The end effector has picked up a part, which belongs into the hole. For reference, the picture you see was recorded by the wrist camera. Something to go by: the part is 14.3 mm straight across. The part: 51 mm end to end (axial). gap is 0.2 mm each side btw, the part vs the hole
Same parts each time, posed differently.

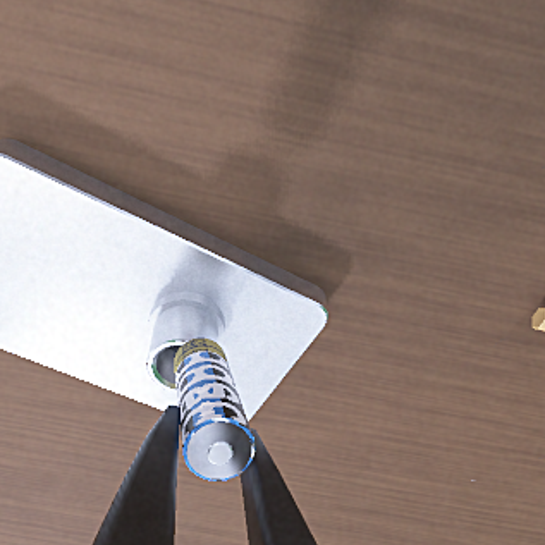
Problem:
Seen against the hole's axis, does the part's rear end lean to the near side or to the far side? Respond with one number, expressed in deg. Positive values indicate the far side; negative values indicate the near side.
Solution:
-20

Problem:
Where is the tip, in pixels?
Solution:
(200, 362)

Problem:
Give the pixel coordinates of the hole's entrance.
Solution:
(180, 368)

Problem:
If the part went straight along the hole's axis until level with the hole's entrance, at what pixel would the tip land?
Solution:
(201, 349)

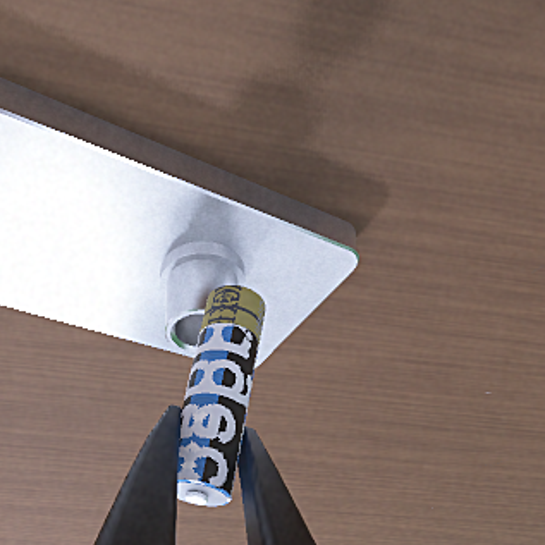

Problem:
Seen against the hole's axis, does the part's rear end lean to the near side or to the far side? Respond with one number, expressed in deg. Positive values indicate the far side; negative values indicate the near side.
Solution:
1

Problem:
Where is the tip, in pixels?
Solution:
(236, 304)

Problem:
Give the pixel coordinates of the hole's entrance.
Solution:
(202, 334)

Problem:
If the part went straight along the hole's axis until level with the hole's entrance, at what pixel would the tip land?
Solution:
(236, 297)

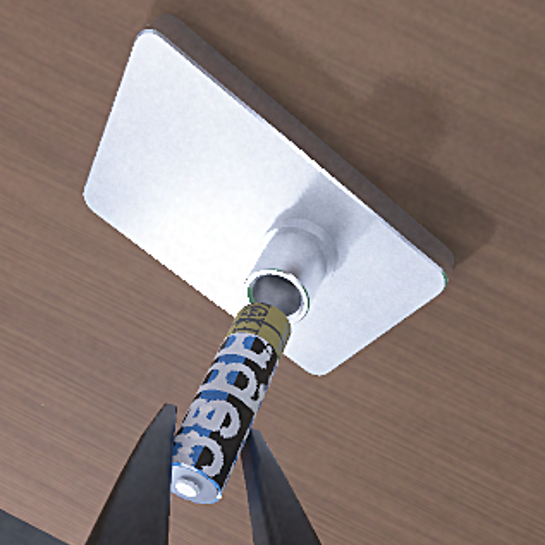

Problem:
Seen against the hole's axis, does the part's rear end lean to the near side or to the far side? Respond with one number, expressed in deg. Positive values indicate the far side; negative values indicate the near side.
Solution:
-2

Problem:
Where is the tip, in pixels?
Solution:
(264, 324)

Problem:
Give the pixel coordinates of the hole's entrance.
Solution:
(275, 298)

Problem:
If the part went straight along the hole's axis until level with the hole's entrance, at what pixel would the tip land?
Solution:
(292, 270)

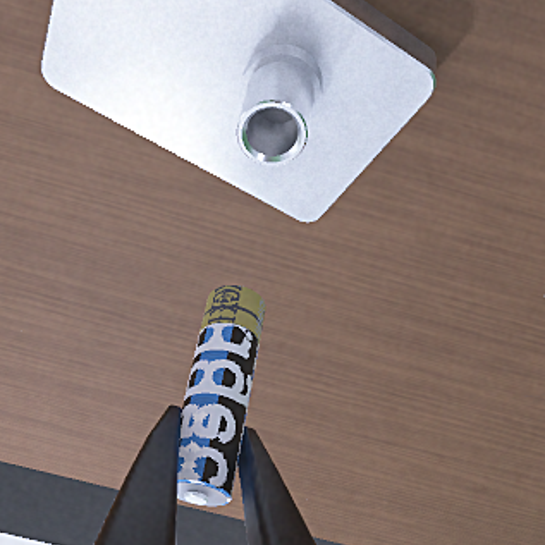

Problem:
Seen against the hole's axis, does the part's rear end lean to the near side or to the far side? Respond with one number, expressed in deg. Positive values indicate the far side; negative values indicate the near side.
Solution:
0

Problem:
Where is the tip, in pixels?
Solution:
(236, 304)

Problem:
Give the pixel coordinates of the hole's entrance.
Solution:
(271, 135)

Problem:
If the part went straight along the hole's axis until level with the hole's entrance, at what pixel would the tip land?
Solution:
(271, 135)

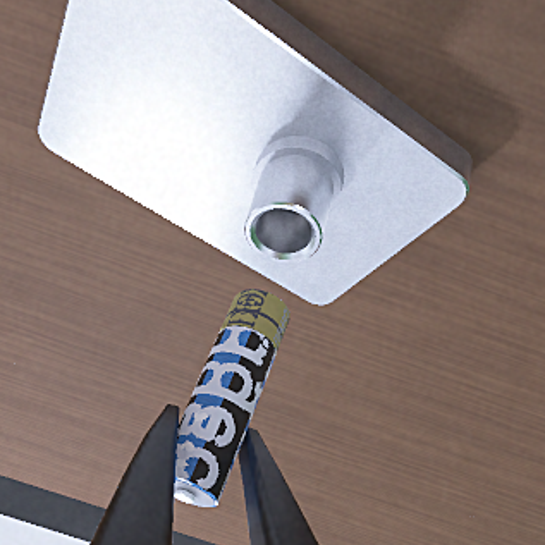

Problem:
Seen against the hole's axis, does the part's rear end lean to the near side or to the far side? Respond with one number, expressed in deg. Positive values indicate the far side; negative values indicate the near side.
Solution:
1

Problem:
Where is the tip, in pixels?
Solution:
(261, 309)

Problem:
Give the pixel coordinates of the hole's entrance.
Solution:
(282, 235)

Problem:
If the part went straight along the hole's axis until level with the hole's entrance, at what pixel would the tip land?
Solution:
(282, 235)

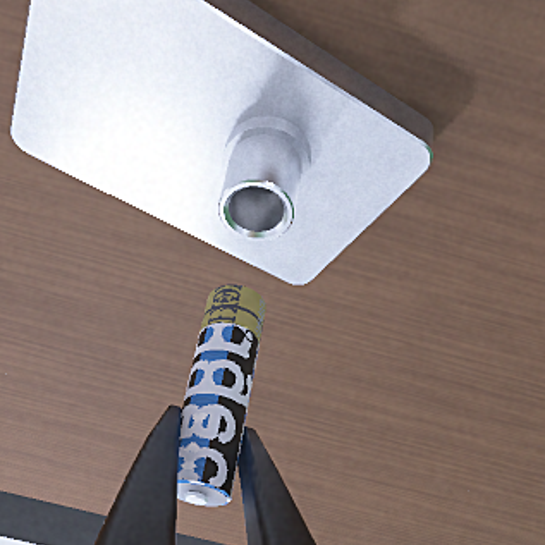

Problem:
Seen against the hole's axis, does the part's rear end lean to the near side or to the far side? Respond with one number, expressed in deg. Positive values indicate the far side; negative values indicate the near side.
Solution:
0

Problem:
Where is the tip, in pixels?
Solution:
(236, 303)

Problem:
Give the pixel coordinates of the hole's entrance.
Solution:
(255, 213)

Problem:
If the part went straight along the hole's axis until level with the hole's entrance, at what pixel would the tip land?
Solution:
(255, 213)

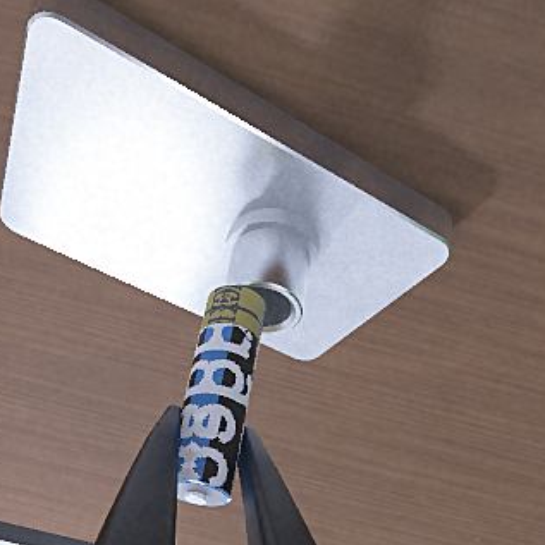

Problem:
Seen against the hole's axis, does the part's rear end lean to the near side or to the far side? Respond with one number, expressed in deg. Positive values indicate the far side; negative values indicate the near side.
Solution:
0

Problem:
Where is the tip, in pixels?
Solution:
(236, 304)

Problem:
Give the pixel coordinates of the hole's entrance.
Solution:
(260, 311)

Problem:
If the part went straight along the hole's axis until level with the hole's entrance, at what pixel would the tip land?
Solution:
(236, 303)

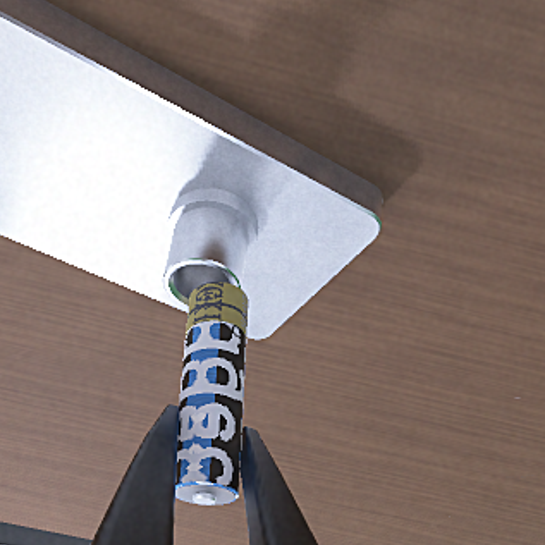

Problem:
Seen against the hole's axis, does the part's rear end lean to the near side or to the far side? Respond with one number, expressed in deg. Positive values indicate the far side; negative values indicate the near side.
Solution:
0

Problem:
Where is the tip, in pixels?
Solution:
(218, 300)

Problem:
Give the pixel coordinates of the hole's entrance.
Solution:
(201, 287)

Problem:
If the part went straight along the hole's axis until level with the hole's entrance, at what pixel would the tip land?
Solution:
(222, 279)
